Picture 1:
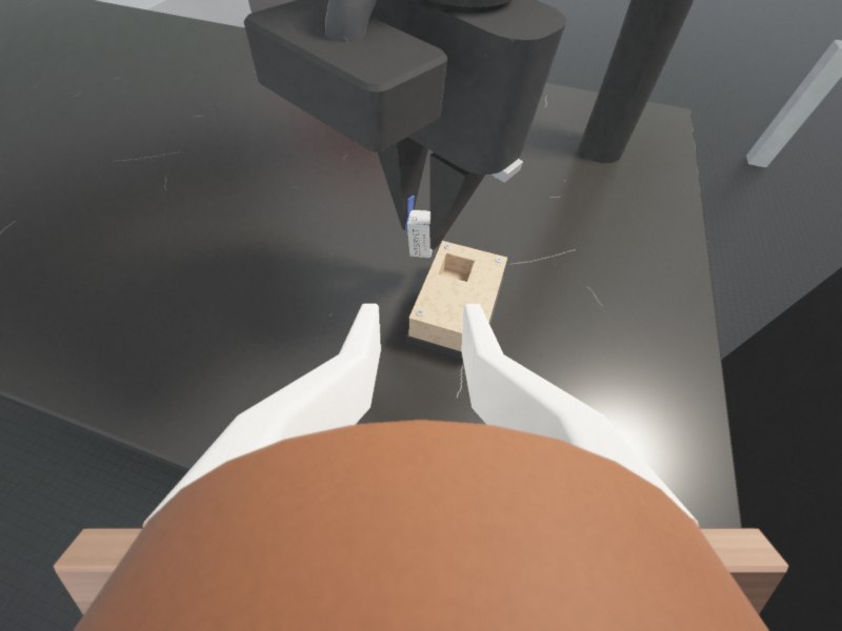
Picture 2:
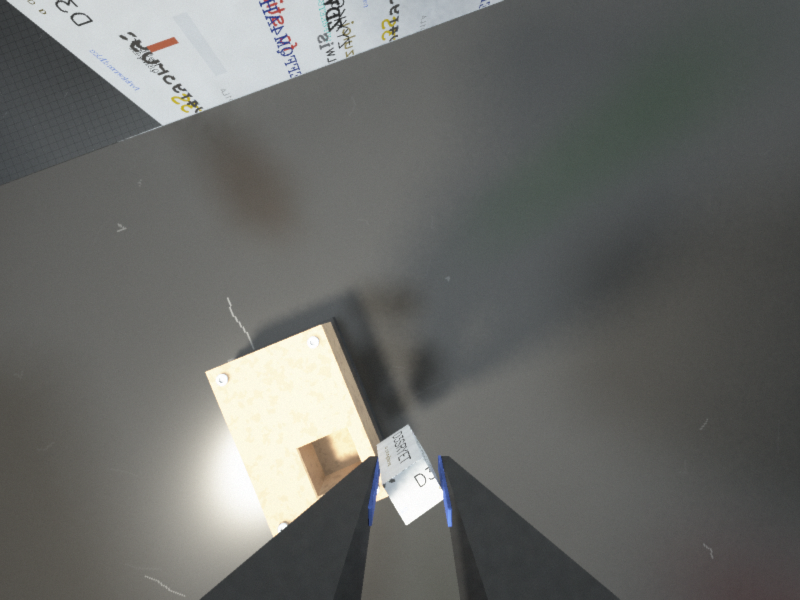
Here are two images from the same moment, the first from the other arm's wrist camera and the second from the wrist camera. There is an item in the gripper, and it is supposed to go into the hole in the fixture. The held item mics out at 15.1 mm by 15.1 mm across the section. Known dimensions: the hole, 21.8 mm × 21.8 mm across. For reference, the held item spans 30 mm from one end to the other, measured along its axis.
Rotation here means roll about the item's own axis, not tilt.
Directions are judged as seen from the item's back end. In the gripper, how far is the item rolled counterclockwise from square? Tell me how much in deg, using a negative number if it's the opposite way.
+30

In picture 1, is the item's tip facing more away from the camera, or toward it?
away

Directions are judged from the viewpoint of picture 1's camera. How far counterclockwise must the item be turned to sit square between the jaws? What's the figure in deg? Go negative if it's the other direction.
-30

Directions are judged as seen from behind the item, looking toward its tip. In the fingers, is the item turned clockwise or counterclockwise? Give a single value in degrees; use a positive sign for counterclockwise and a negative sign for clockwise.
+30
